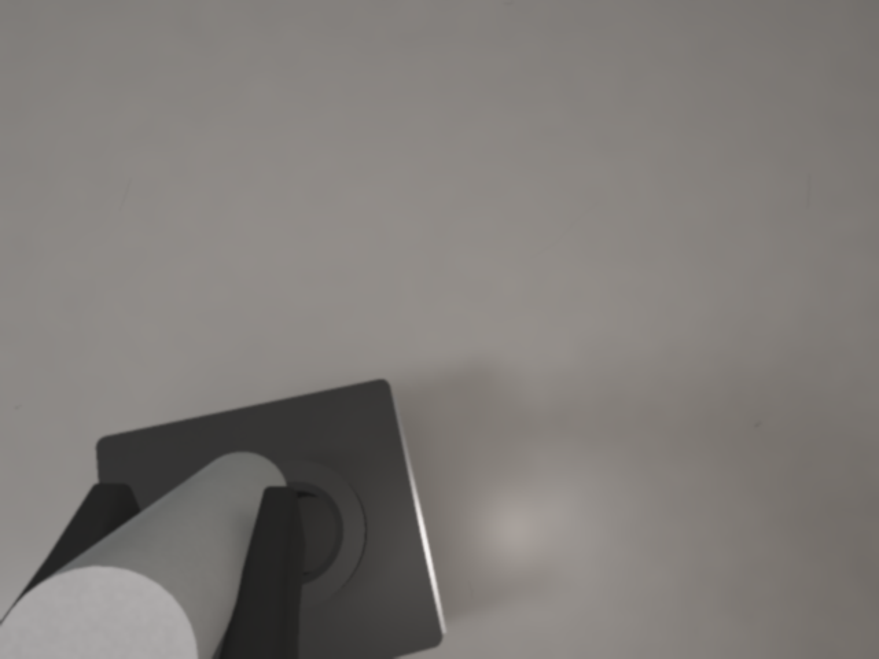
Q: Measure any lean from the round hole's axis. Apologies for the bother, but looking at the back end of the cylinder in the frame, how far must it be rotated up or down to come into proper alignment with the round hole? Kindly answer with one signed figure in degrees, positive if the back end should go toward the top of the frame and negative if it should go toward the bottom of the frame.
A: +16°

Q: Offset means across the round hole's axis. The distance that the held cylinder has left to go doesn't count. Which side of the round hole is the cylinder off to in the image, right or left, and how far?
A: Left, 8.2 mm

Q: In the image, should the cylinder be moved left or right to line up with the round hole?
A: Right

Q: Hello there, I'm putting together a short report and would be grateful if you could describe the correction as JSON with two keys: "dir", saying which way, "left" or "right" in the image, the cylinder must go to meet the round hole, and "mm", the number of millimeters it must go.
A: {"dir": "right", "mm": 8.2}

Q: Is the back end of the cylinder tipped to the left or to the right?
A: right

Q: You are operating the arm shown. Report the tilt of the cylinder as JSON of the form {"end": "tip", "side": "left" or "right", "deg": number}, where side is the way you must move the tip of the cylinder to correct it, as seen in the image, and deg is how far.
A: {"end": "tip", "side": "right", "deg": 3}

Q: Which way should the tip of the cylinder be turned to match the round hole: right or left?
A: Right

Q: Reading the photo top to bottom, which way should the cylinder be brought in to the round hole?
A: Toward the bottom

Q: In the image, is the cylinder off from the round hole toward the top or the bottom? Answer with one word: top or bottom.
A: top
